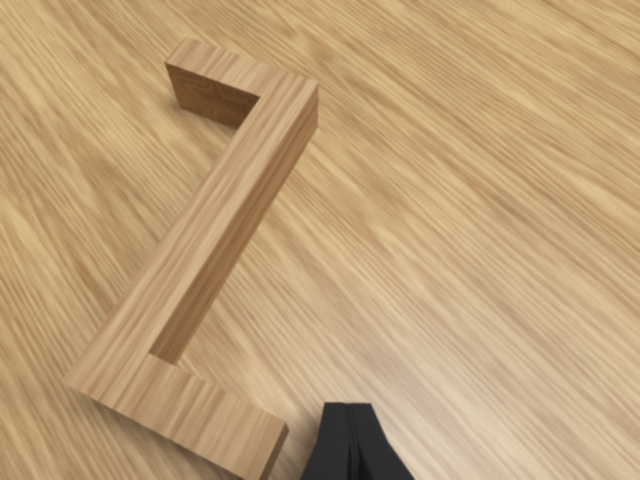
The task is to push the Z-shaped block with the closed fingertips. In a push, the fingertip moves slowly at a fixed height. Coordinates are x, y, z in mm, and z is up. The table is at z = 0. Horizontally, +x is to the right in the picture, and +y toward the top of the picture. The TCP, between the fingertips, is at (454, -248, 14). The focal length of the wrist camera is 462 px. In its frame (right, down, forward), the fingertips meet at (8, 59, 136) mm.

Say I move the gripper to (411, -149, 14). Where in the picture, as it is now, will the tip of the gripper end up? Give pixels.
(230, 166)

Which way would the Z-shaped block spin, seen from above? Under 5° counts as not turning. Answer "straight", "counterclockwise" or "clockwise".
counterclockwise
